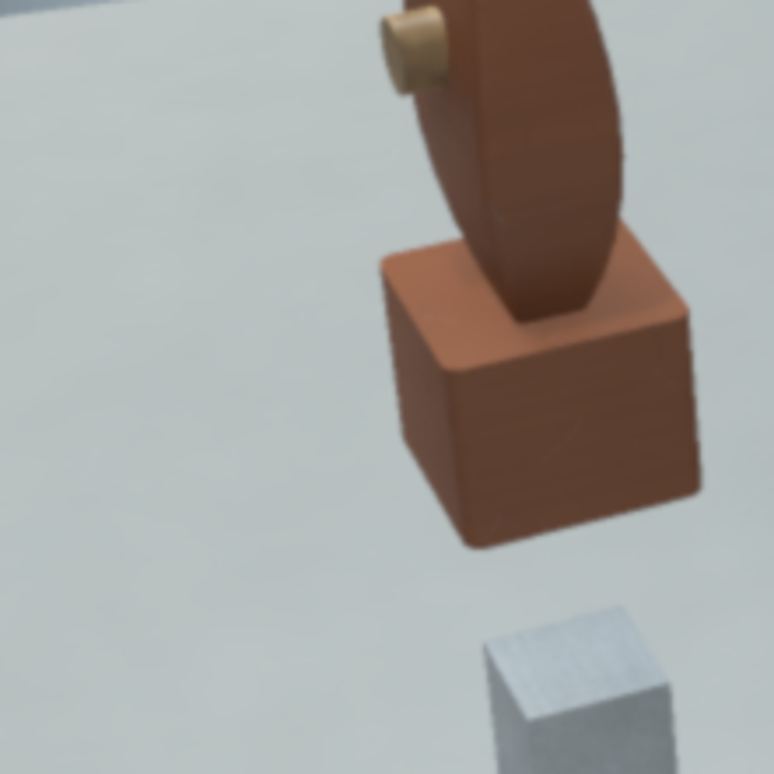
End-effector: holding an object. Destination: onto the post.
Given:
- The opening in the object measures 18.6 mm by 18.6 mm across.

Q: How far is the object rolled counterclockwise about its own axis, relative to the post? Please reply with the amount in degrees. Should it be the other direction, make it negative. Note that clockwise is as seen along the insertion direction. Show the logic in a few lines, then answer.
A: Across its leading end, its midline runs from (432,492) to (666,434)
Matched to the post, that would run from (432,492) to (666,434)
So it's rolled about 0°
Answer: 0
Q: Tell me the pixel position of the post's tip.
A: (575,661)
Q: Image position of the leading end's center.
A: (550,463)
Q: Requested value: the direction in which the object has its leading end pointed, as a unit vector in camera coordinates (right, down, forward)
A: [0.04, 0.84, 0.55]
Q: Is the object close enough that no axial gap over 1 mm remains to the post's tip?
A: No
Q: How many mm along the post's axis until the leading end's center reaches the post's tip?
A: 27.3 mm
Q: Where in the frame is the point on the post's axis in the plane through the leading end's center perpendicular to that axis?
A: (556,462)
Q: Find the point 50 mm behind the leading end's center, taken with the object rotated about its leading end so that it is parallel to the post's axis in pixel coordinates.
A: (510,56)
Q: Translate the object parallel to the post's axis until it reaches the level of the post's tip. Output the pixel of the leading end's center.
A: (570,662)
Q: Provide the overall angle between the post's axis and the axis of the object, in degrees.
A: 0°
